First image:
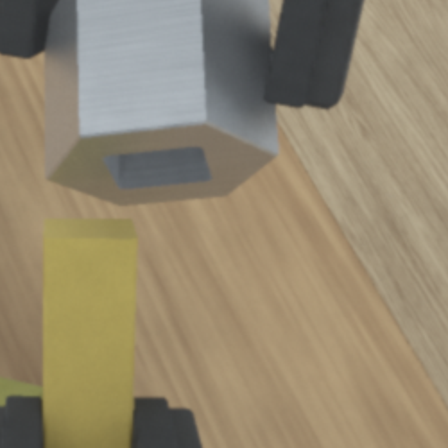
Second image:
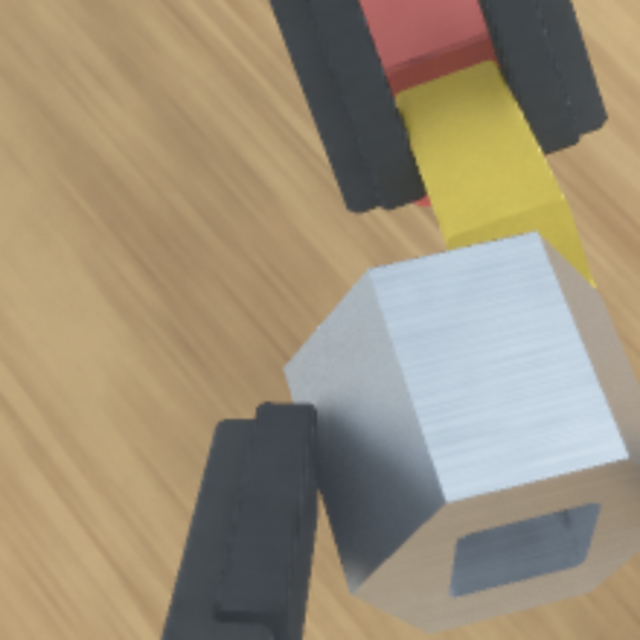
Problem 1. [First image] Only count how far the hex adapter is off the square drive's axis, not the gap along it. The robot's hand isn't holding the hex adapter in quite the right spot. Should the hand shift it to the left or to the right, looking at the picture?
It should shift it to the left.

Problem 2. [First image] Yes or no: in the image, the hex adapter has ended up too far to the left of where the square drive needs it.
No

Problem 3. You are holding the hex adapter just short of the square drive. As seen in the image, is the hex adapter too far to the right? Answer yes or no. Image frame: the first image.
Yes

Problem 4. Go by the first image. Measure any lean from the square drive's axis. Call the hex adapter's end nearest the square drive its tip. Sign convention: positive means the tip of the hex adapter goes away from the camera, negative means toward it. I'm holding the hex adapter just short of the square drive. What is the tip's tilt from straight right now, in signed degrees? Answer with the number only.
-31.3

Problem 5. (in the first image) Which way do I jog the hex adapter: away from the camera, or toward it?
away

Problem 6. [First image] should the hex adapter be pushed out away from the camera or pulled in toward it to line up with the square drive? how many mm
pushed out away from the camera, 1.1 mm

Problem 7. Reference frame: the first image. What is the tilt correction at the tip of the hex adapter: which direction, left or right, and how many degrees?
Left, 2.7°

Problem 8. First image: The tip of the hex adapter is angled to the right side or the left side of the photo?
It is angled to the right side.

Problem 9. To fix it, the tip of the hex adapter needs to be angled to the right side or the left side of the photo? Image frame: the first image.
It needs to be angled to the left side.
